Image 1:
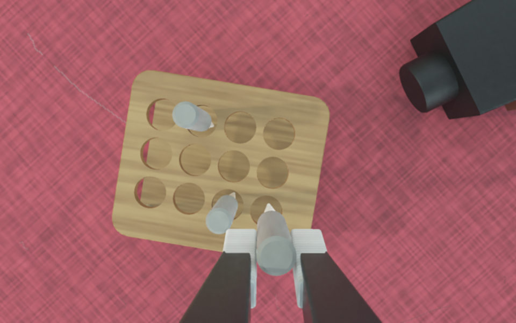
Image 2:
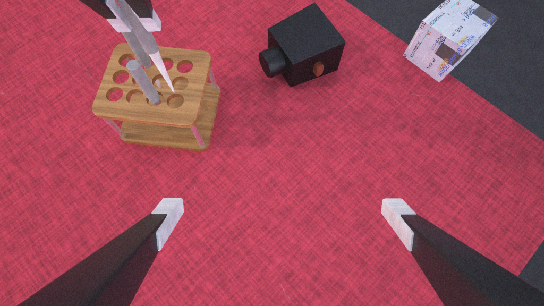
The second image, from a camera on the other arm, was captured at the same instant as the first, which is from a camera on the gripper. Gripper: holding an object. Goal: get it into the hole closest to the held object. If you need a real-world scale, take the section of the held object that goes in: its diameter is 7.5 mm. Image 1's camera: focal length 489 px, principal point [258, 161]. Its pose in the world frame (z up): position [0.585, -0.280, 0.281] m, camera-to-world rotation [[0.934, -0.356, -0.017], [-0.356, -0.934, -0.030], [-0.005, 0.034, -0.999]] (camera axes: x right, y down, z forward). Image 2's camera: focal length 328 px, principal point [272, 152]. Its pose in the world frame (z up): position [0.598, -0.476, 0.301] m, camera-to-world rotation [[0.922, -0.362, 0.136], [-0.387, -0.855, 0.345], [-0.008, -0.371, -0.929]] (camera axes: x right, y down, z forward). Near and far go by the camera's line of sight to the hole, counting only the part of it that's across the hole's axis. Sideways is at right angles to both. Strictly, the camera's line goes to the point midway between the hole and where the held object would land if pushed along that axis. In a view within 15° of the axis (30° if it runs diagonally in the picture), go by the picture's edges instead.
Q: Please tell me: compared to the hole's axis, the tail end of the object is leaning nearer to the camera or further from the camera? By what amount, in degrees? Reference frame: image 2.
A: 0.1° further

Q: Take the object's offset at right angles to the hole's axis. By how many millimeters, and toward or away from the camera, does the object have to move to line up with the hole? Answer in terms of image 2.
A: 3.0 mm toward the camera.

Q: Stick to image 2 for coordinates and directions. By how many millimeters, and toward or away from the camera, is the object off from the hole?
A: 3.0 mm away from the camera.
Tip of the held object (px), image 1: [268, 205]
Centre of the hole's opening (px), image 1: [266, 211]
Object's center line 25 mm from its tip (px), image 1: [269, 212]
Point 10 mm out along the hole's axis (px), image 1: [266, 214]
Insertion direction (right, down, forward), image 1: [0.01, -0.03, 1.00]
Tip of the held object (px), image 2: [174, 91]
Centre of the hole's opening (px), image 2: [175, 100]
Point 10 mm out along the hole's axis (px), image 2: [171, 94]
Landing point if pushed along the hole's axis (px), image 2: [176, 96]
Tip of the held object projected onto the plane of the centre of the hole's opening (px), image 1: [268, 203]
